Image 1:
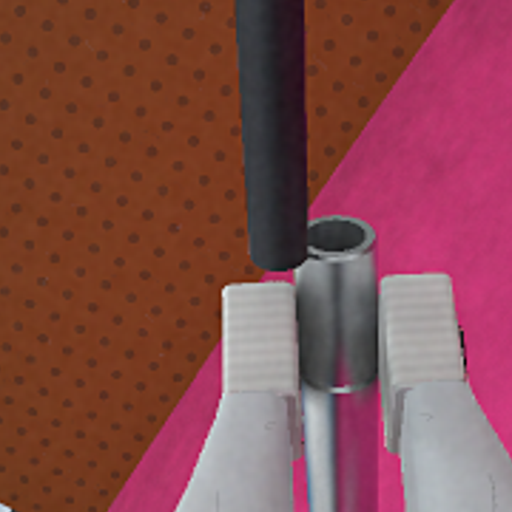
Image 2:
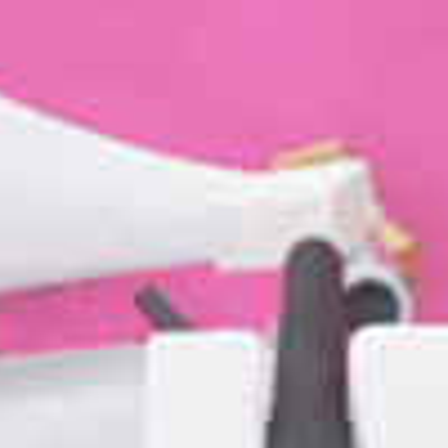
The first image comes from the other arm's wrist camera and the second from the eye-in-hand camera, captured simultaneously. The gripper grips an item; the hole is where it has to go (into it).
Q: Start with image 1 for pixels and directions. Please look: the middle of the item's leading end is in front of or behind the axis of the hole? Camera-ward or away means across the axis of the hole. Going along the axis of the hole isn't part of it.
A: In front

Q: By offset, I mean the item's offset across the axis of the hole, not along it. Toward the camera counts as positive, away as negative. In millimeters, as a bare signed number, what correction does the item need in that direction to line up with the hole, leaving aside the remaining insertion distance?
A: -5.1

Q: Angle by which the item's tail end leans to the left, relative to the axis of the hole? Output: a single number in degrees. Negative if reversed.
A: -1

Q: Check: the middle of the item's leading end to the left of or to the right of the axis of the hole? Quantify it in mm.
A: 6.2 mm left

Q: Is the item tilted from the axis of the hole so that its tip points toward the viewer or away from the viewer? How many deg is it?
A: 4° away

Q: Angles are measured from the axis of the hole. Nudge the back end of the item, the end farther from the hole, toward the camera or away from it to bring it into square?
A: Away from it
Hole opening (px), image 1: [334, 235]
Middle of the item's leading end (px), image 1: [279, 253]
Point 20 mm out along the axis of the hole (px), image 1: [329, 70]
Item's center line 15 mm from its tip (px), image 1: [274, 132]
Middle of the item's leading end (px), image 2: [313, 265]
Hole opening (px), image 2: [369, 309]
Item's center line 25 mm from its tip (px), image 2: [312, 329]
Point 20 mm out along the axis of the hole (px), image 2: [389, 357]
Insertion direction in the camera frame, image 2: [-0.06, -0.31, 0.95]
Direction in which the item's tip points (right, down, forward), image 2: [0.01, -0.34, 0.94]
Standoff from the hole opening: 1.1 mm
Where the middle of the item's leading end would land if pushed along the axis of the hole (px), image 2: [313, 263]
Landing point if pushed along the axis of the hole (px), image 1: [280, 262]

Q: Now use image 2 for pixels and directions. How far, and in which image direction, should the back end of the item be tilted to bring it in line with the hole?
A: 4° to the right

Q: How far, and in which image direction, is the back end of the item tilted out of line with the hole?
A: 4° to the left

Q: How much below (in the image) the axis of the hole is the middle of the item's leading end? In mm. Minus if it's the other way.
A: -5.2
